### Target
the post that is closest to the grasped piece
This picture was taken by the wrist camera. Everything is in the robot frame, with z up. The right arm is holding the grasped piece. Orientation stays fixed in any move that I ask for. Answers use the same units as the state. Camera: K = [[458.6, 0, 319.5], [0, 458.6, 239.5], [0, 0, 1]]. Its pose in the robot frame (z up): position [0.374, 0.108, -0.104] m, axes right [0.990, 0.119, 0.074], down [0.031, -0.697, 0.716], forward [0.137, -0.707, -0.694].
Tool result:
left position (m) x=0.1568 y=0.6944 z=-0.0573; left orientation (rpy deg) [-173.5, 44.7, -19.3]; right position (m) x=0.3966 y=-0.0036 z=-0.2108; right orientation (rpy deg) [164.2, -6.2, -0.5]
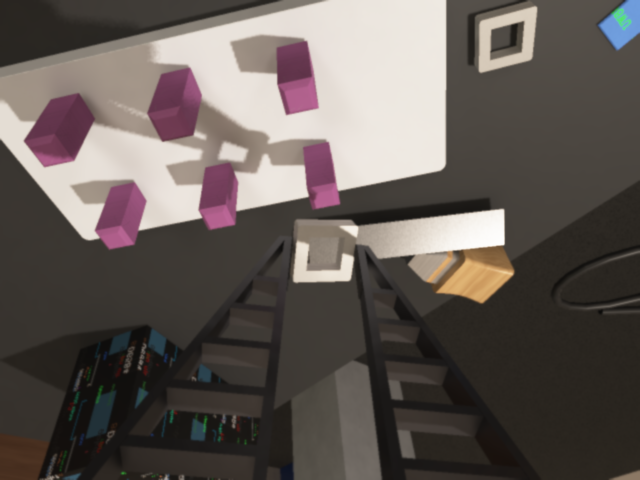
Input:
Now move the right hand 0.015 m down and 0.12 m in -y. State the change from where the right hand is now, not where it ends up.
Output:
x=0.0000 y=-0.1200 z=-0.0150
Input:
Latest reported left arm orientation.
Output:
[-173.5, 44.7, -19.3]
